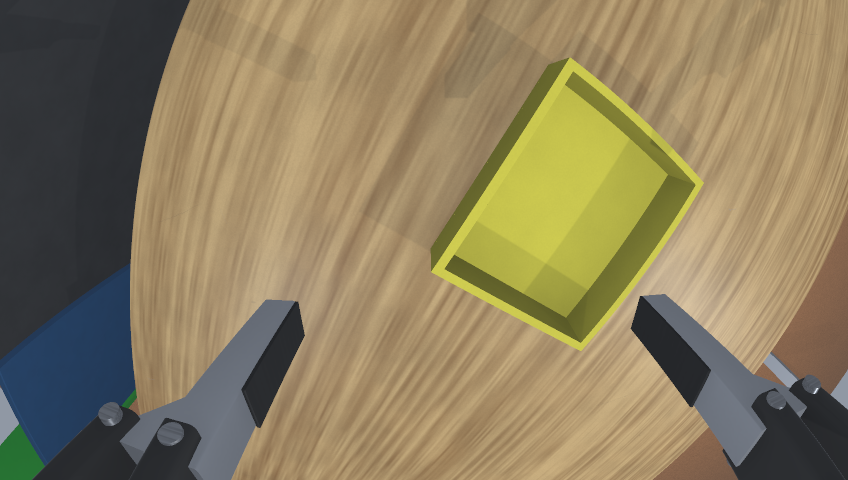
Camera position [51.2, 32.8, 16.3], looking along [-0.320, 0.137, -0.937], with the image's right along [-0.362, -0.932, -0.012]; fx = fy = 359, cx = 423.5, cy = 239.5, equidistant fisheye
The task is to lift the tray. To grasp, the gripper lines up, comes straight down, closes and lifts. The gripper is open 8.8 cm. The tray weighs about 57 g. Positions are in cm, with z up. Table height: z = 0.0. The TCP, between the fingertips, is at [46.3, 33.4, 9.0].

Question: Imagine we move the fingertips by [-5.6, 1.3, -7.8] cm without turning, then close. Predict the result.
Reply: A finger hits the tray on the way in.
